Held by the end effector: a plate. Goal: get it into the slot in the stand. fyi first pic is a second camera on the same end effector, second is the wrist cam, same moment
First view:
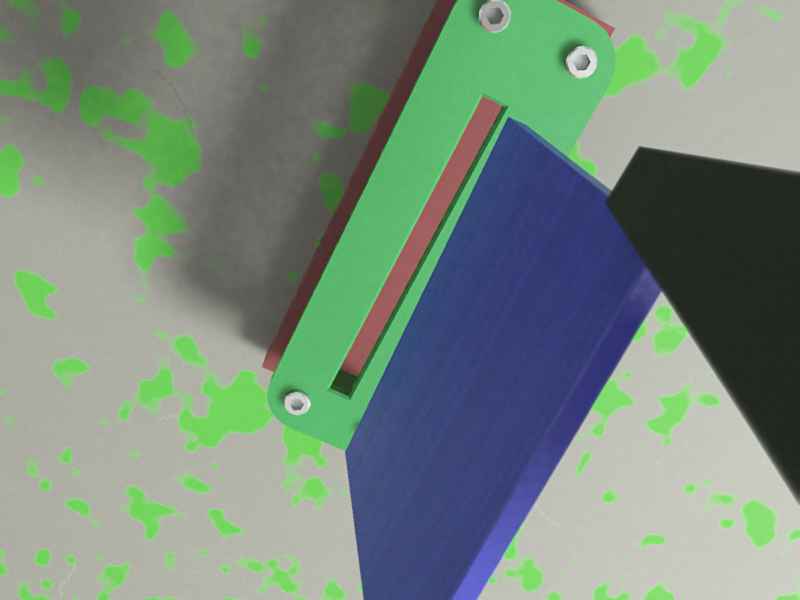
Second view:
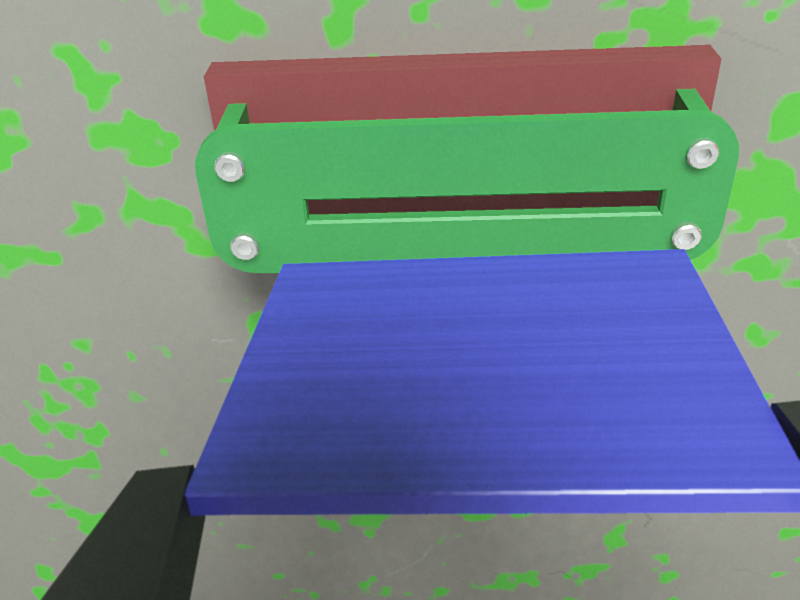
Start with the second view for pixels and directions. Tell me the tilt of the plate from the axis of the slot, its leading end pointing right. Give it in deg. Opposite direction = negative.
1

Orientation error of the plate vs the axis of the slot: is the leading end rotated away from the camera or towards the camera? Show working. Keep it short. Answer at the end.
Leading end at (479, 264)
30 mm back along its center line: (483, 399)
If it were straight, that would be at (494, 428)
The difference has a component of 28.3 px towards the camera
At about 7.05 px/mm, that's 28.3 / 7.05 = 4.0 mm
Its rear end leans asin(4.0 / 30) = 8° that way, so its leading end points away from the camera
=> Away

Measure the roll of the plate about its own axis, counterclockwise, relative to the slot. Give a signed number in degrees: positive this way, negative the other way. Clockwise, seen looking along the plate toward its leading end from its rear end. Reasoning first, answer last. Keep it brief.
Across its leading end, its midline runs from (284, 271) to (683, 257)
Matched to the slot, that would run from (283, 265) to (682, 264)
So it's rolled about 2° counterclockwise
=> 2

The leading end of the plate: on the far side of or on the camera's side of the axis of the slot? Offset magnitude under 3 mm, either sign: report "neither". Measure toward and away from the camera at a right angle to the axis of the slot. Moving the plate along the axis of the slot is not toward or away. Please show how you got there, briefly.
The second view: leading end at (479, 264), slot at (482, 207)
The first view: leading end at (428, 300), slot at (410, 258)
Let g be the gap along the axis, d the offset away from the second view's camera, and s the offset to the right in the second view
s ≈ -1.3 mm
In the second view it looks 7.4 mm out along the axis: 0.51 g + 0.86 d + 0.01 s = 7.4
In the first view it looks 5.7 mm out along the axis: 0.34 g - 0.36 d + 0.87 s = 5.7
Solving: g = 17.9 mm, d = -2.0 mm
=> neither
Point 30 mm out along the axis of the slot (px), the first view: (413, 342)
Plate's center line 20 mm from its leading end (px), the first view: (457, 371)
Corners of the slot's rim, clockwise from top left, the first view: (482, 96), (504, 107), (348, 397), (329, 389)
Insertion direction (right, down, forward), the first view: [0.01, -0.39, 0.92]
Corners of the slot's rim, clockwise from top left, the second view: (305, 201), (663, 192), (660, 213), (307, 222)
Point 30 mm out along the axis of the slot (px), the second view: (496, 332)
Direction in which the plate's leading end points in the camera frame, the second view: [0.07, -0.49, 0.87]
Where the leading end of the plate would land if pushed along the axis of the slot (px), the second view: (472, 197)
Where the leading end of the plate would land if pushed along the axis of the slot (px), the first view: (424, 255)

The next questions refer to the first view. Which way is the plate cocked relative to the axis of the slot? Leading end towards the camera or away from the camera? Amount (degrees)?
2° towards

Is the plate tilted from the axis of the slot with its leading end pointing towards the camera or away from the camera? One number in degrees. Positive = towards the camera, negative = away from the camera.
2
